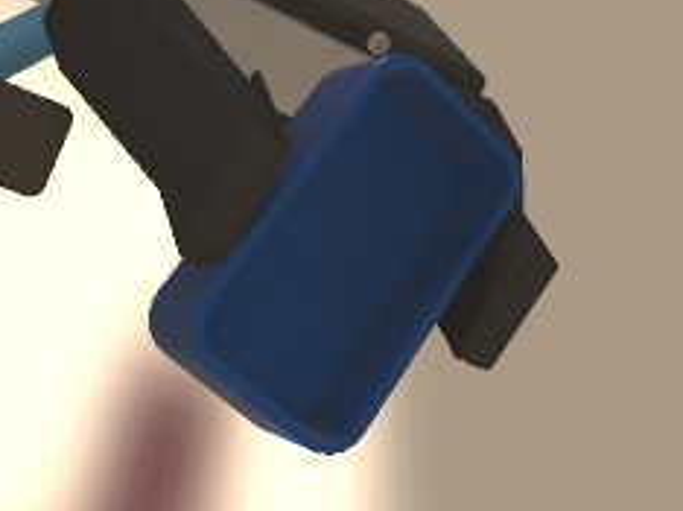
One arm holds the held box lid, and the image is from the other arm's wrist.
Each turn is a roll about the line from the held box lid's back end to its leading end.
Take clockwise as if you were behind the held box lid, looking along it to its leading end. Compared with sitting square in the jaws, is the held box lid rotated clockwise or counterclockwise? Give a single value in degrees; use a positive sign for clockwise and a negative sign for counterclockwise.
-18
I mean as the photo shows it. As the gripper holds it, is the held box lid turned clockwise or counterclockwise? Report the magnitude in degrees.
18 degrees clockwise
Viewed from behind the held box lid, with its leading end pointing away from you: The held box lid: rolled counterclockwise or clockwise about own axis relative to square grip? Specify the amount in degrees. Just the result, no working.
18 degrees counterclockwise
